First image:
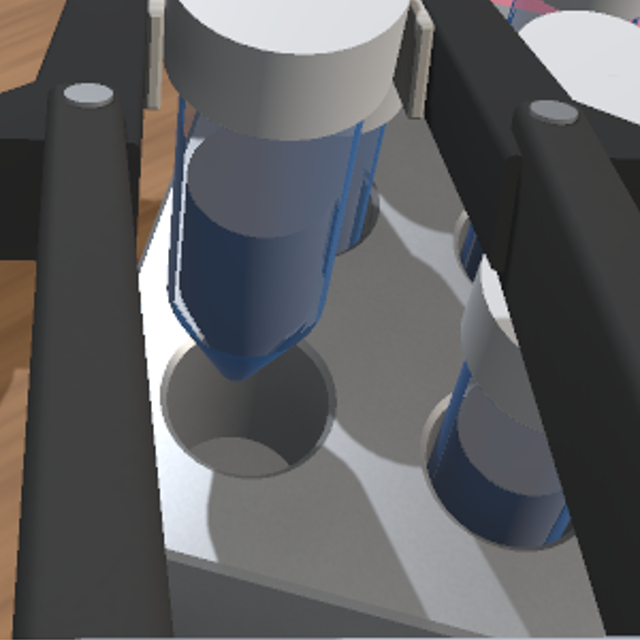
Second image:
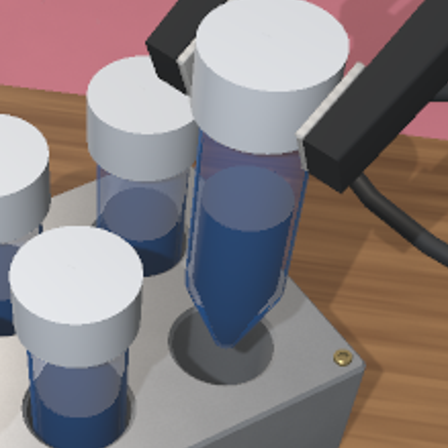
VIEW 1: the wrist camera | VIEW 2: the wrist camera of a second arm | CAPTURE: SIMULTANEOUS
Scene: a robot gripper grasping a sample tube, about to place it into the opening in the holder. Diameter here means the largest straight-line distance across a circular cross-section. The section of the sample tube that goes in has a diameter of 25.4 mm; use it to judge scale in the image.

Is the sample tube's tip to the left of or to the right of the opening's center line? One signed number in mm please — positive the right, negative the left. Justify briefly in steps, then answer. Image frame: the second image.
Tip at (225, 339), opening at (223, 342)
Gap along the axis ≈ 5.4 mm
Pushed straight in, it lands at (223, 352)
Its miss has a component of 2.0 px to the right
Scale that way ≈ 3.64 px/mm
Offset = 2.0 / 3.64 = 0.5 mm
So: 0.5

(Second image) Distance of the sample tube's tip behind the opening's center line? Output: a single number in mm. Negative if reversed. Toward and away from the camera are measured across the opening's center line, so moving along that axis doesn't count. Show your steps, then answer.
The second image: tip at (225, 339), opening at (223, 342)
The first image: tip at (236, 364), opening at (248, 395)
Let g be the gap along the axis, d the offset away from the second image's camera, and s the offset to the right in the second image
s ≈ 0.5 mm
In the second image it looks 0.8 mm out along the axis: 0.66 g + 0.76 d = 0.8
In the first image it looks 4.6 mm out along the axis: 0.51 g - 0.61 d - 0.6 s = 4.6
Solving: g = 5.3 mm, d = -3.6 mm
So: -3.6
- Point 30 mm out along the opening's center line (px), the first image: (264, 294)
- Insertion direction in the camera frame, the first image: [-0.10, 0.73, 0.68]
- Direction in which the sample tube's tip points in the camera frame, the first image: [-0.10, 0.73, 0.68]
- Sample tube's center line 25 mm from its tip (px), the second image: (235, 274)
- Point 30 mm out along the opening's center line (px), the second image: (235, 264)
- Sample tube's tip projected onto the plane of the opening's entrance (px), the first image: (233, 381)
